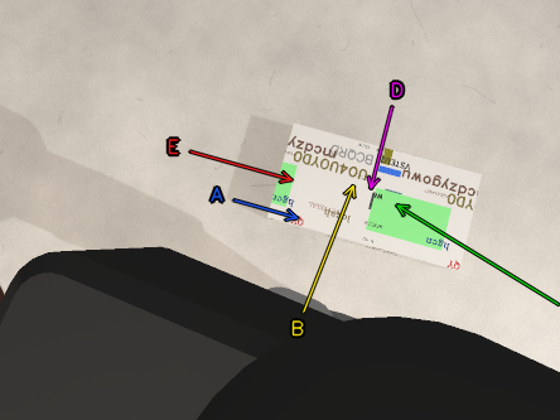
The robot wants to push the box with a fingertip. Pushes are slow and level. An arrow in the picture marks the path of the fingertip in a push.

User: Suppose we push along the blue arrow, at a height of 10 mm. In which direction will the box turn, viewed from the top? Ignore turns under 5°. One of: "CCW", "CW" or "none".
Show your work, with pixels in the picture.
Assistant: The push goes from (234, 200) to (296, 217).
In the picture, it goes mostly right.
The center of mass is at (368, 198).
The push's line passes below the center of mass.
Pushing right, below the center of mass, turns it counterclockwise.
Answer: CCW
